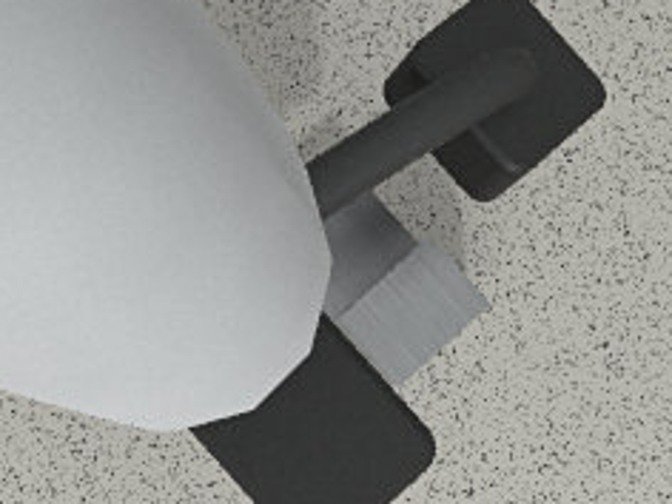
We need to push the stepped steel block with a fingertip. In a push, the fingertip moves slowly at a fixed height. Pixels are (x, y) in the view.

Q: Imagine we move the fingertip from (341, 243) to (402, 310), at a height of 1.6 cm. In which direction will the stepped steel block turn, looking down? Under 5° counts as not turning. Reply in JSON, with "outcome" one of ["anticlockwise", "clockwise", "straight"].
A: {"outcome": "straight"}
